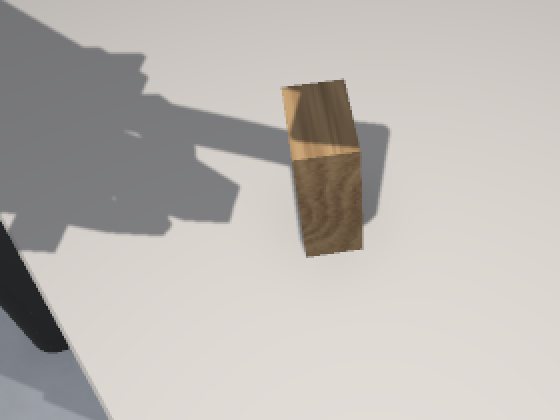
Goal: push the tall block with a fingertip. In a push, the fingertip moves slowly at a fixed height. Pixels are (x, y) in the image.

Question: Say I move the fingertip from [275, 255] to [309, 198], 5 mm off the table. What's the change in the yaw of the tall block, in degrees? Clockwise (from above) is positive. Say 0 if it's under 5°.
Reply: 17

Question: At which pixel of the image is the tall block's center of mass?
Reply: [324, 172]

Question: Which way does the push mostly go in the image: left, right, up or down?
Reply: up
